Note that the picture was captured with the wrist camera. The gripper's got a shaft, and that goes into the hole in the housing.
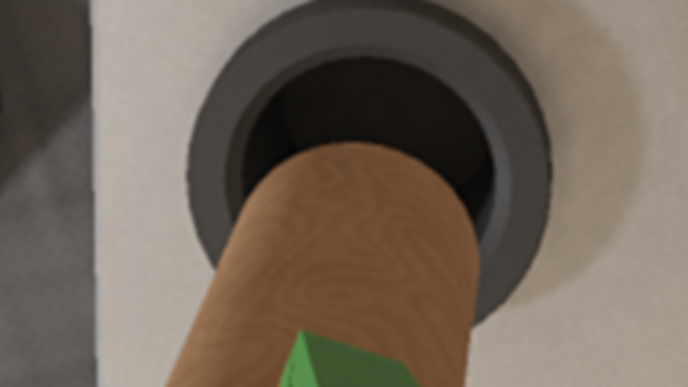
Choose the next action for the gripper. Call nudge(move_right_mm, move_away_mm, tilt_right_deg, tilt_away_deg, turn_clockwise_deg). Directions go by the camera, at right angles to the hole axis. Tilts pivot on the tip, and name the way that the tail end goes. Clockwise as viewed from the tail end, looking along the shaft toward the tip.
nudge(-1.2, -0.1, 0, 0, 0)

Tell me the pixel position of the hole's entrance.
(366, 184)

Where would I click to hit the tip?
(356, 256)

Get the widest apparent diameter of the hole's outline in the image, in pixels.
258

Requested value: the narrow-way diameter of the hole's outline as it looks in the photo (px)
244

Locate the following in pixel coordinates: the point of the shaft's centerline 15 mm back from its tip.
(343, 305)

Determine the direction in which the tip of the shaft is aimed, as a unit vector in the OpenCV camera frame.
[0.09, -0.21, 0.97]

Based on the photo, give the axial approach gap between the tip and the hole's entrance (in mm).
24

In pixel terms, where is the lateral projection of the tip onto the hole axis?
(346, 251)

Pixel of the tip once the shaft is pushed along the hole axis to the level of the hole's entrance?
(376, 188)
